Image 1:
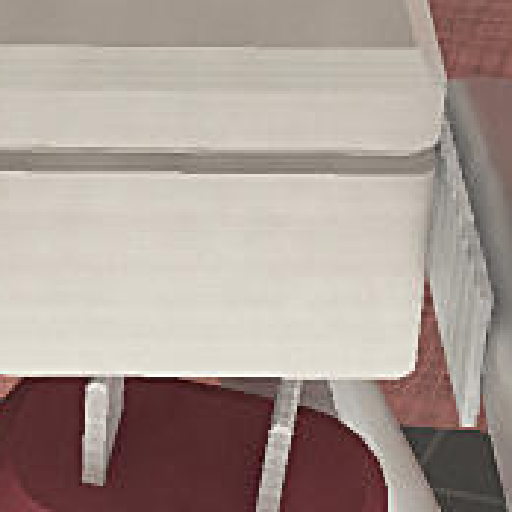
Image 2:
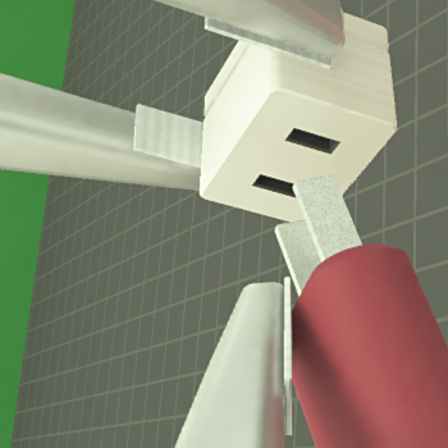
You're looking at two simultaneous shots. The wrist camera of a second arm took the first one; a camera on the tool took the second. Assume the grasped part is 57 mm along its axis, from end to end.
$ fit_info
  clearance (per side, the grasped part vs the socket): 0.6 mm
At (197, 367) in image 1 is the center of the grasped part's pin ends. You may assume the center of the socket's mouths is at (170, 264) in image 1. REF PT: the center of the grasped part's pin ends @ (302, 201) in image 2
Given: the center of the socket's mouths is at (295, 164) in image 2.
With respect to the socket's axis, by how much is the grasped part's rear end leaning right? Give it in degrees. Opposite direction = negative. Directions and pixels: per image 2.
18
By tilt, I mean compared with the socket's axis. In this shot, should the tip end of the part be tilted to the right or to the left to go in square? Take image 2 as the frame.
It should be tilted to the right.
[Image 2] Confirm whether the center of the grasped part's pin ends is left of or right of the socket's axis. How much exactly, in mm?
Right, 1.0 mm
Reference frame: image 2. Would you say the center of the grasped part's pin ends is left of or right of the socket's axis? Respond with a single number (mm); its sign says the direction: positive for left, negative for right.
-1.0
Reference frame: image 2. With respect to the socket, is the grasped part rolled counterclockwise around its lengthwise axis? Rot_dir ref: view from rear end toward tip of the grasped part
Yes
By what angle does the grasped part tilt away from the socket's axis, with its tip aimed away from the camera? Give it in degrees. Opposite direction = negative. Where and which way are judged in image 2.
-9
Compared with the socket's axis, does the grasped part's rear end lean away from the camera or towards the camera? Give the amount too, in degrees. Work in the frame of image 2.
Away, 9 deg
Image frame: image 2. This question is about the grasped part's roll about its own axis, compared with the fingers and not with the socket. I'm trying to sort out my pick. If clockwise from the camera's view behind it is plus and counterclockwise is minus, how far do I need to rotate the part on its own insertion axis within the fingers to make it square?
-14°
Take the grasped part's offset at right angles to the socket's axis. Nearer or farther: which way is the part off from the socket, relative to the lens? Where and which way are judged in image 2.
Nearer
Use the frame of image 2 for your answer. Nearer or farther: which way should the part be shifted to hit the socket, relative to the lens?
Farther
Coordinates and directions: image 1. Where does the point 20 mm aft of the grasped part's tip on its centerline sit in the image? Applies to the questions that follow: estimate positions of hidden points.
(183, 494)
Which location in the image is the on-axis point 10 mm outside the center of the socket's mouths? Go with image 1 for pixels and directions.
(165, 378)
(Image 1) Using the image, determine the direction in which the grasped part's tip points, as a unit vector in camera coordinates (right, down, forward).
[-0.01, -0.66, -0.75]
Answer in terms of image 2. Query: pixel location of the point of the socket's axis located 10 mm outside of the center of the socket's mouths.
(296, 214)
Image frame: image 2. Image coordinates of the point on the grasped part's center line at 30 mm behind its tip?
(372, 381)
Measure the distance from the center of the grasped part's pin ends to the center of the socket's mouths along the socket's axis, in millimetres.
9.0 mm
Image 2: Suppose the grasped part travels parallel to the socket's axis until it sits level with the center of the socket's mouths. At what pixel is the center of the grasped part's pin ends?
(301, 156)
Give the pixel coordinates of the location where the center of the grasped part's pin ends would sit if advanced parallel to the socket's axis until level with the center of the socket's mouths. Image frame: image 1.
(203, 265)
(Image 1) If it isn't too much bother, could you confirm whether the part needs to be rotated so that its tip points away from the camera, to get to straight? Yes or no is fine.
Yes
